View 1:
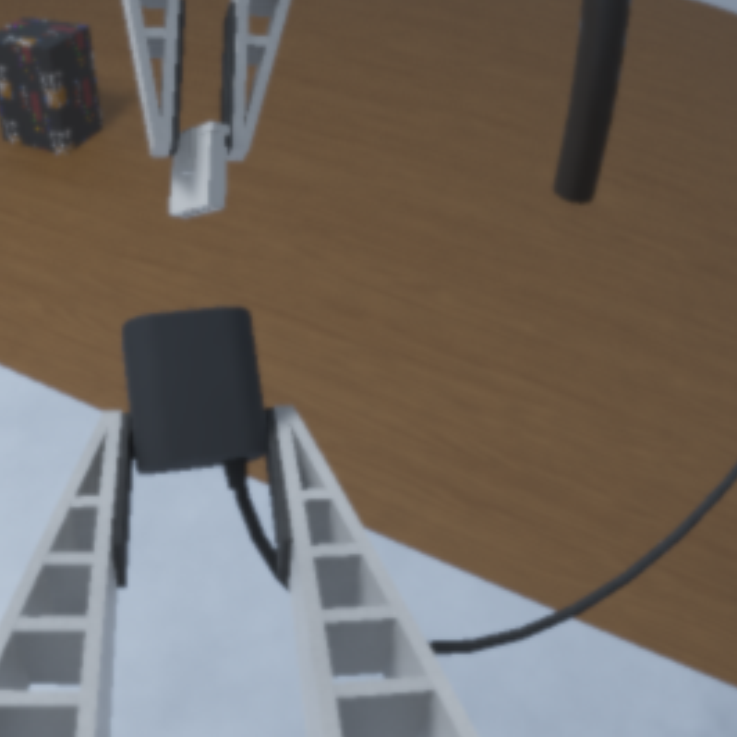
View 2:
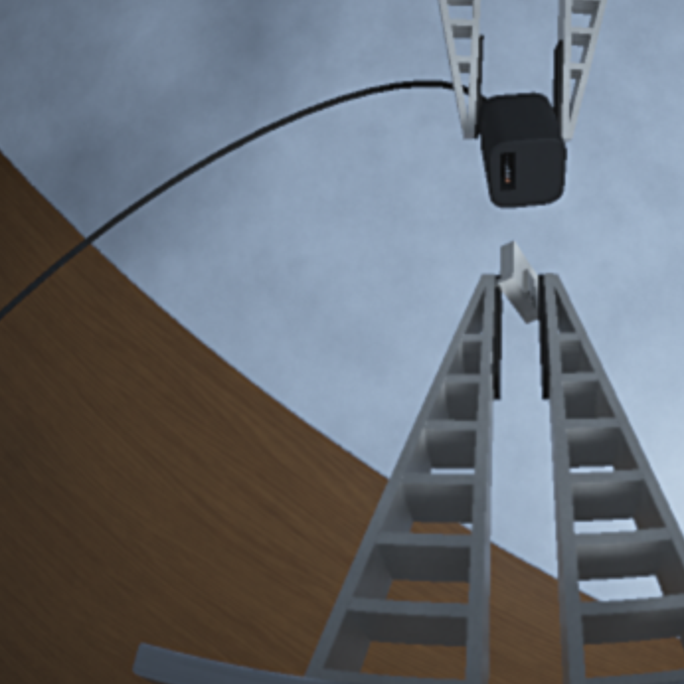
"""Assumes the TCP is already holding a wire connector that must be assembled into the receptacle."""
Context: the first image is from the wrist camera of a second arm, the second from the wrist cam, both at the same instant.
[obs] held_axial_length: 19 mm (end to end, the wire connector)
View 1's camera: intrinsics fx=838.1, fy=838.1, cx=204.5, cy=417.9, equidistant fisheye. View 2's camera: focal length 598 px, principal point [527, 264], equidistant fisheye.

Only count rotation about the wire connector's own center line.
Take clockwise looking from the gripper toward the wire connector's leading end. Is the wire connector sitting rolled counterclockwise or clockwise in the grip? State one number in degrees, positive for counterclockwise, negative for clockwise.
28

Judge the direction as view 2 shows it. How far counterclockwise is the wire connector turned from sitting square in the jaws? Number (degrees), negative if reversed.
28

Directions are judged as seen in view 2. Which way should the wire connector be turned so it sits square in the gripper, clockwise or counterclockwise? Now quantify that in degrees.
28° clockwise
